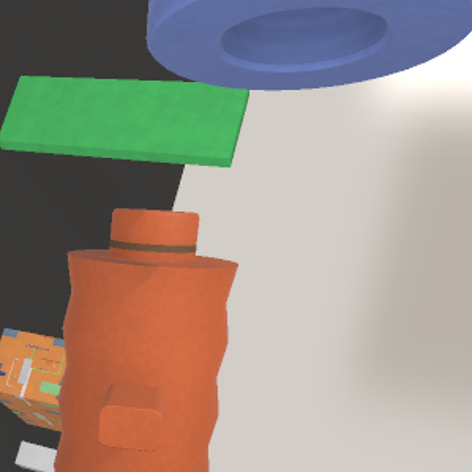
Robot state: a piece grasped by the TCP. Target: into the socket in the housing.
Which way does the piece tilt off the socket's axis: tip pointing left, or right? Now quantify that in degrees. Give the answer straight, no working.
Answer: right, 2°
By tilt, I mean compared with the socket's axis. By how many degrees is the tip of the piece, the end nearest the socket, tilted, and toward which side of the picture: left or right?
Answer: 2° to the right
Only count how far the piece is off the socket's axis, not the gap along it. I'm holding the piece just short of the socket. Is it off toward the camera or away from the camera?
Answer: It's off away from the camera.
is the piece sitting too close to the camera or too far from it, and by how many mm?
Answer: too far from the camera, 27.5 mm
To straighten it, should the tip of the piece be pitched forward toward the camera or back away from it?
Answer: The tip should be pitched back away from the camera.
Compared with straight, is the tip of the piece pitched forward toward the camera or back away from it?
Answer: The tip is pitched forward toward the camera.
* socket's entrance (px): (299, 43)
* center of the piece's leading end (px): (156, 210)
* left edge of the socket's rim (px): (219, 46)
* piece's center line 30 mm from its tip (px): (134, 435)
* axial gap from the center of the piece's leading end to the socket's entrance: 9.4 mm
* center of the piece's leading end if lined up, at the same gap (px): (288, 165)
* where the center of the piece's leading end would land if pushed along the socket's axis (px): (161, 133)
